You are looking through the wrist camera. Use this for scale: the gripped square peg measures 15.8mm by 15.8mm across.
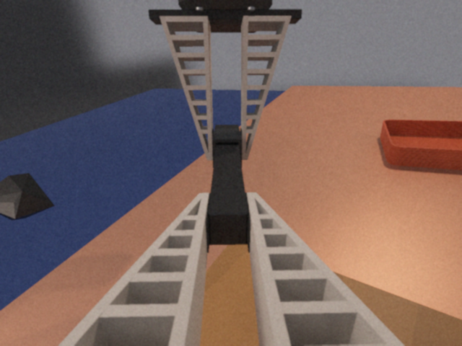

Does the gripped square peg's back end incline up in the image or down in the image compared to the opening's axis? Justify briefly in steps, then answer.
Leading end at (227, 155)
50 mm back along its center line: (227, 186)
If it were straight, that would be at (227, 180)
The difference has a component of 6.7 px down in the image
At about 1.74 px/mm, that's 6.7 / 1.74 = 3.9 mm
Its back end leans asin(3.9 / 50) = 4° that way, so its leading end points up in the image
Answer: down

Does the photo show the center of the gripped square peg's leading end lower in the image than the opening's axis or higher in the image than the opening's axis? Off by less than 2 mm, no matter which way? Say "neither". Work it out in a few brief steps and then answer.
Leading end at (227, 155), opening at (227, 153)
Gap along the axis ≈ 4.6 mm
Pushed straight in, it lands at (227, 153)
Its miss has a component of 0.3 px down in the image
Scale that way ≈ 1.33 px/mm
Offset = 0.3 / 1.33 = 0.2 mm
Answer: neither

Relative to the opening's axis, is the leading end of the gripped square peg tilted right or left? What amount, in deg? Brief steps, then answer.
Leading end at (227, 155)
50 mm back along its center line: (227, 186)
If it were straight, that would be at (227, 180)
The difference has a component of 0.1 px right
At about 1.87 px/mm, that's 0.1 / 1.87 = 0.1 mm
Its back end leans asin(0.1 / 50) = 0° that way
Answer: 0 degrees
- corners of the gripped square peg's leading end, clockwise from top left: (216, 146), (237, 145), (237, 164), (217, 165)
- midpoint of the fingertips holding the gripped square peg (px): (228, 206)
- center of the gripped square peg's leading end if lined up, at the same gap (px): (227, 155)
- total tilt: 4 degrees
